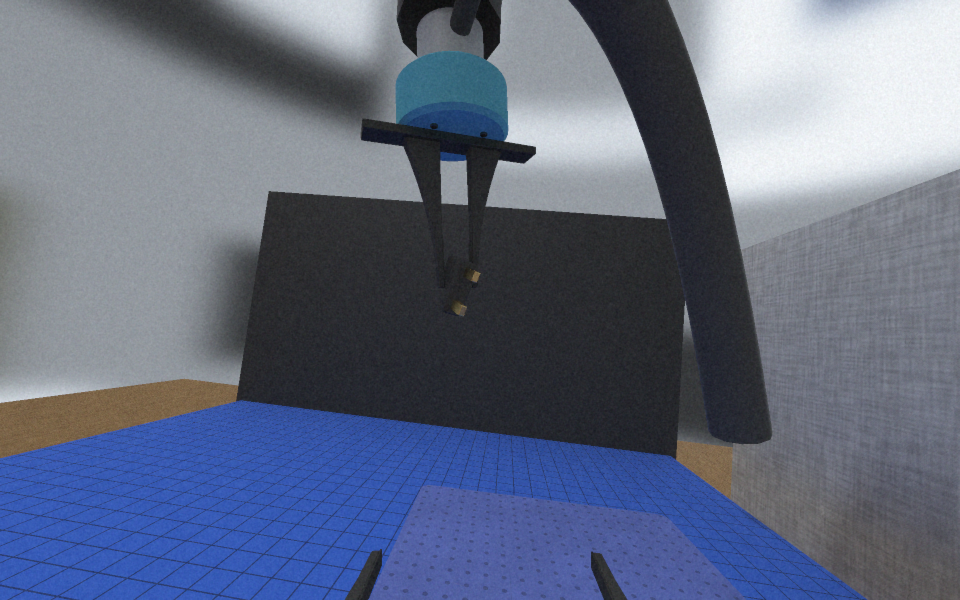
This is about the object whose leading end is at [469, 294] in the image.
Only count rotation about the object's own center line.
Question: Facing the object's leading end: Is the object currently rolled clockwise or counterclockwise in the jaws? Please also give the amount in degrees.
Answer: Clockwise, 19 degrees
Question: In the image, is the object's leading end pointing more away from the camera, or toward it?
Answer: Toward
